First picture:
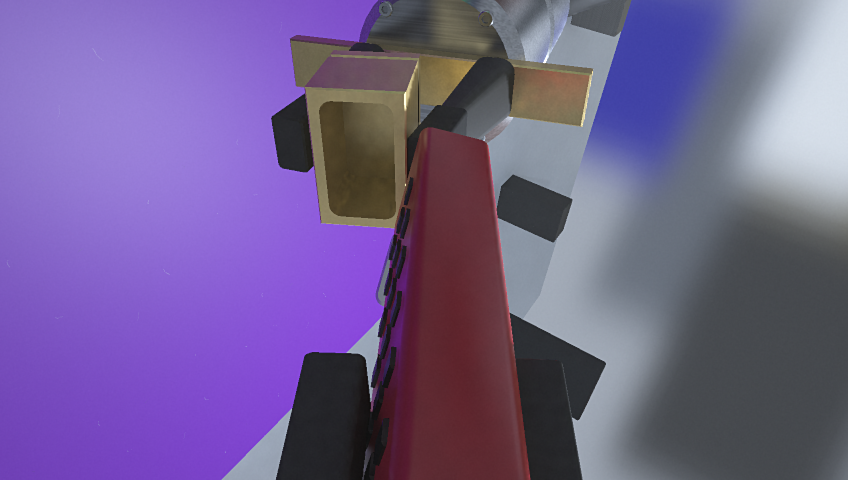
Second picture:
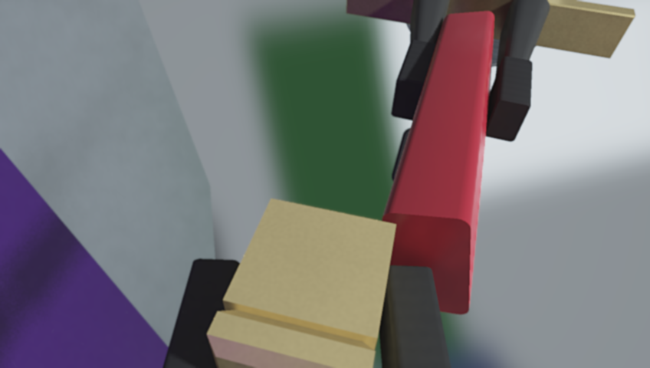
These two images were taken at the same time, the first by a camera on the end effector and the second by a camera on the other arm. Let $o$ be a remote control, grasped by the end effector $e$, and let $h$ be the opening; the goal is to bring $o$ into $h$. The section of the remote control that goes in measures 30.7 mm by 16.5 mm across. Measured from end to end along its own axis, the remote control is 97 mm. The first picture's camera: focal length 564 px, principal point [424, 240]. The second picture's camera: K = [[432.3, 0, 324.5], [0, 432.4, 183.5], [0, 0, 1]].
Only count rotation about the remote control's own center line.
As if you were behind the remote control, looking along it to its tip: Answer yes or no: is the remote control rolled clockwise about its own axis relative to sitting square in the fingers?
yes
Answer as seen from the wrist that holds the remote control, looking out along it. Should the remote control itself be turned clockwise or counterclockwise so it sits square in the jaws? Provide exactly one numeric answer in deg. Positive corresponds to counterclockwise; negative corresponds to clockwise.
+14
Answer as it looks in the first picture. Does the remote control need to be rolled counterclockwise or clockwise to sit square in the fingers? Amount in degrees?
counterclockwise, 14°
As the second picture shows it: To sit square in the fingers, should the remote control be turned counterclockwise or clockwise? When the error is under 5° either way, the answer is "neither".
clockwise
